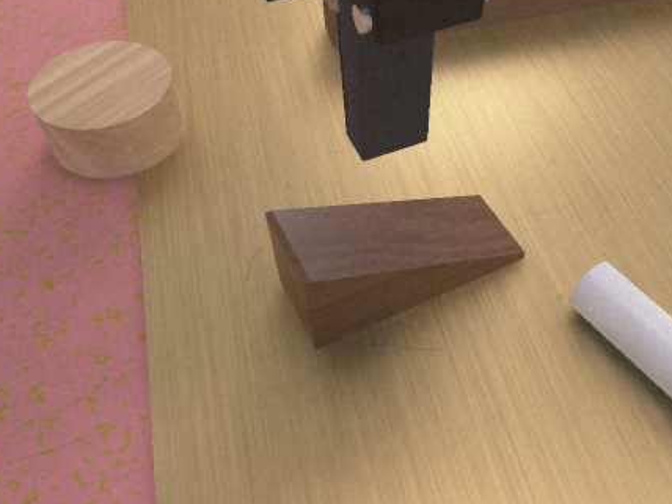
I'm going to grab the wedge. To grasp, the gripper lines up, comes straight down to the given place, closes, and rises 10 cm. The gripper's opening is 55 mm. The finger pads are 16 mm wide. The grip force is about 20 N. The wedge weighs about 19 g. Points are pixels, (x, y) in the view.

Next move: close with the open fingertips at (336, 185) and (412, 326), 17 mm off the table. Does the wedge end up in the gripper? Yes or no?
Yes
